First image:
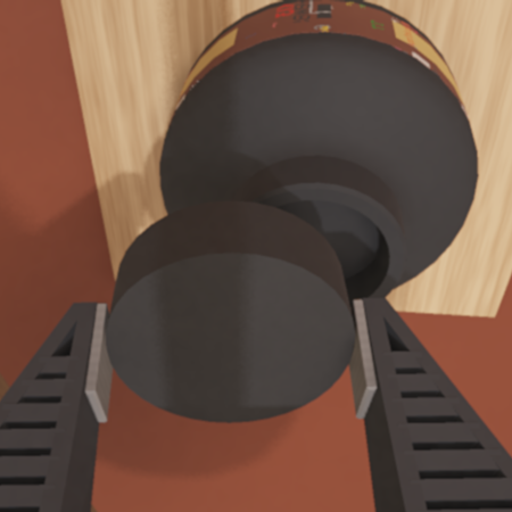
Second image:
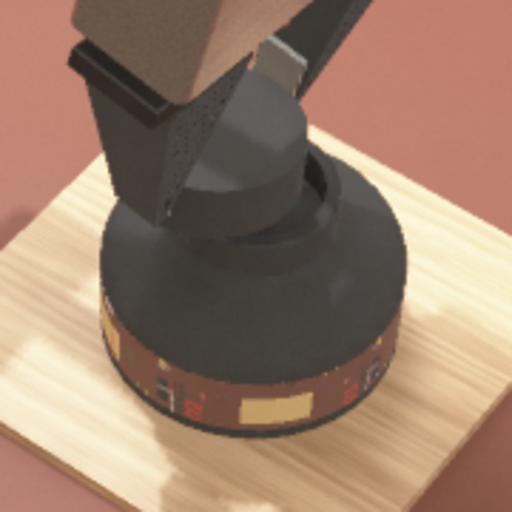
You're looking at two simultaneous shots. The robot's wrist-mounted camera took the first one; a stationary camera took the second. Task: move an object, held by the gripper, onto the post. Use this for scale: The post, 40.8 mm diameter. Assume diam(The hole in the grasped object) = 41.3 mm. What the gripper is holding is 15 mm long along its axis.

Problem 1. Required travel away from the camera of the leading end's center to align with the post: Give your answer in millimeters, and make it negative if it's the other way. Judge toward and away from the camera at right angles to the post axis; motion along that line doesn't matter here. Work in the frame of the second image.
11.5

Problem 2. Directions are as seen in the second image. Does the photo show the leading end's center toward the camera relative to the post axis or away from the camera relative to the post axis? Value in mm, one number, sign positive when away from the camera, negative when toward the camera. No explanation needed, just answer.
-11.5

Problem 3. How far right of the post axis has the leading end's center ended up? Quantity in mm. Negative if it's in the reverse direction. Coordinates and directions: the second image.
-12.5

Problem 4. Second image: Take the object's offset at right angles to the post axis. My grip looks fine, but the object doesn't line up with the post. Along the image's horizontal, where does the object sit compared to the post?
To the left of it.
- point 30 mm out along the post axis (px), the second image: (264, 97)
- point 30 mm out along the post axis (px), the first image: (310, 368)

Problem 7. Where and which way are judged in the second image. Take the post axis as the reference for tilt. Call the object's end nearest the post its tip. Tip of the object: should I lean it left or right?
Right.
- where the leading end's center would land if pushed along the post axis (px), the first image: (237, 243)
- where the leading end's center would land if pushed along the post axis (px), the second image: (205, 216)
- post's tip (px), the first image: (312, 262)
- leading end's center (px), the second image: (207, 172)
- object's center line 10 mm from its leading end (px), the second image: (211, 140)
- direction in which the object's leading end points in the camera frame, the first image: [-0.01, -0.66, 0.75]
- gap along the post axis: 15.7 mm
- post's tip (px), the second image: (258, 183)

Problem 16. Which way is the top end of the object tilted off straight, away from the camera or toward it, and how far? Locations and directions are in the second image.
Away from the camera, 6.3 degrees

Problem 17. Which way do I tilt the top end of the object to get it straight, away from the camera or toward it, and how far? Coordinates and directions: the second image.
Toward the camera, 6.3 degrees
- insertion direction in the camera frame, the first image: [0.11, -0.67, 0.73]
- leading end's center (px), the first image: (229, 293)
